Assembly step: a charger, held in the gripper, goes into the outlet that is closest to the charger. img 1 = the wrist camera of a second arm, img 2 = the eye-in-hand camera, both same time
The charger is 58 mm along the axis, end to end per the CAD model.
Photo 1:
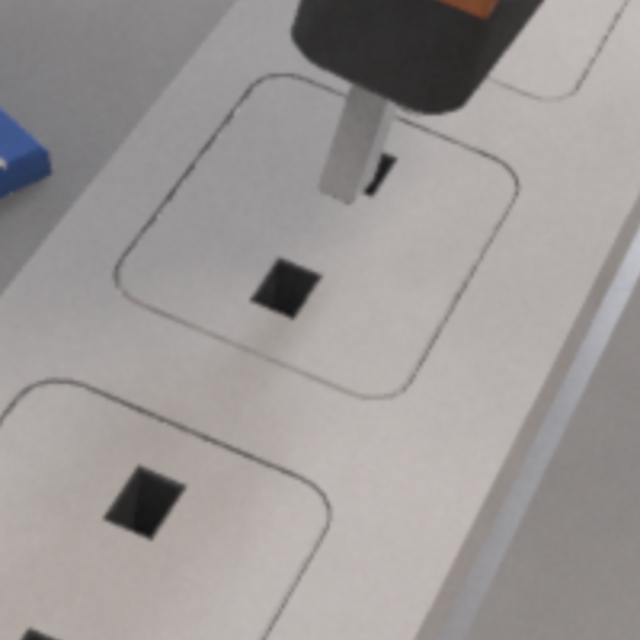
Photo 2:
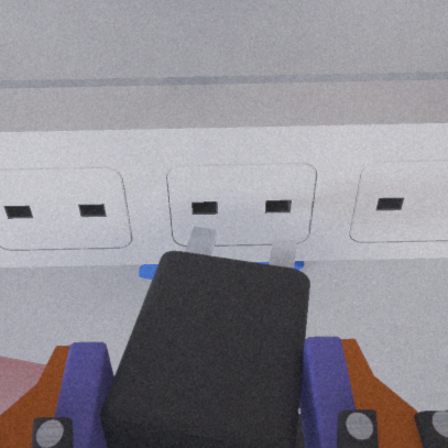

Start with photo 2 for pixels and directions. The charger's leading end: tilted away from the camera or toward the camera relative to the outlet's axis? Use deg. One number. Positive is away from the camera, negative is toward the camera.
+4
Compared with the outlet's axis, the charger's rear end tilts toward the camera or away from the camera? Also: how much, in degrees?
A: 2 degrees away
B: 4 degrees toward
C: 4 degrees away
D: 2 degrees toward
B
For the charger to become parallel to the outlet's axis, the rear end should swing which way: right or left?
right
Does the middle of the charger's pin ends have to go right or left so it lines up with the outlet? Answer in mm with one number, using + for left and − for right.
+0.3
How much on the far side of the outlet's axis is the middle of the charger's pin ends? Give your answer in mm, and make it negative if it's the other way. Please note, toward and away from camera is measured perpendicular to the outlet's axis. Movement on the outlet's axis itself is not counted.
-4.1
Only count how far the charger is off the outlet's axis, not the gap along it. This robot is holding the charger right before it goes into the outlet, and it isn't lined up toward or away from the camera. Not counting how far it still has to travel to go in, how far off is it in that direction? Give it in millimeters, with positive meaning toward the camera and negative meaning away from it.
+4.1 mm
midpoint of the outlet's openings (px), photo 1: (326, 226)
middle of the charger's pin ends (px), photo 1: (379, 143)
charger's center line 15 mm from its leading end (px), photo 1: (420, 26)
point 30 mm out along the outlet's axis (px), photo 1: (365, 26)
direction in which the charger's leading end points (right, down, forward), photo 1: [-0.34, 0.75, 0.56]
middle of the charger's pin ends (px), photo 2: (244, 237)
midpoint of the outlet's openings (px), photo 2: (241, 207)
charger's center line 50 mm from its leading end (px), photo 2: (202, 416)
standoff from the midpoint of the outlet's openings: 15.4 mm
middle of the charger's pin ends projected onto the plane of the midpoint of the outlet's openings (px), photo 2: (242, 197)
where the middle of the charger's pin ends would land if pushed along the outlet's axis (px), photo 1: (359, 241)
